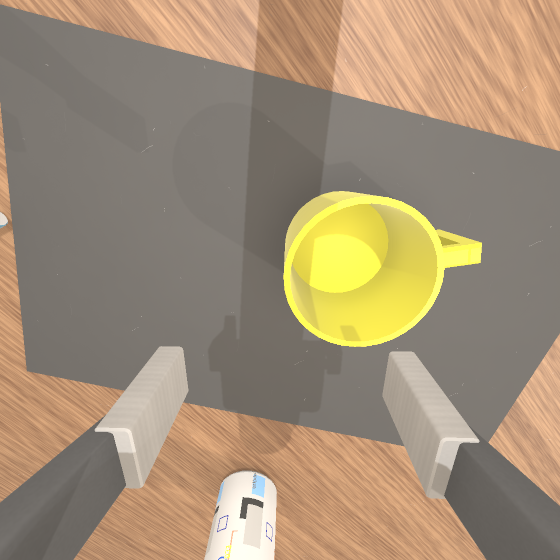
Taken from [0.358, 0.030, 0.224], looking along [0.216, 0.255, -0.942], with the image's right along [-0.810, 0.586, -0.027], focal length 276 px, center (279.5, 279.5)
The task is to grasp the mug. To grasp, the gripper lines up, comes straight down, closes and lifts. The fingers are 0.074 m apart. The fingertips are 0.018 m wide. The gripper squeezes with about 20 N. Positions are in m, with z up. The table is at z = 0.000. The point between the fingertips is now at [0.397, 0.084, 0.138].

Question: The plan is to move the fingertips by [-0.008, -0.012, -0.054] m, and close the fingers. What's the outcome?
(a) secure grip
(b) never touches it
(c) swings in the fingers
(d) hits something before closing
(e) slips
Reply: b
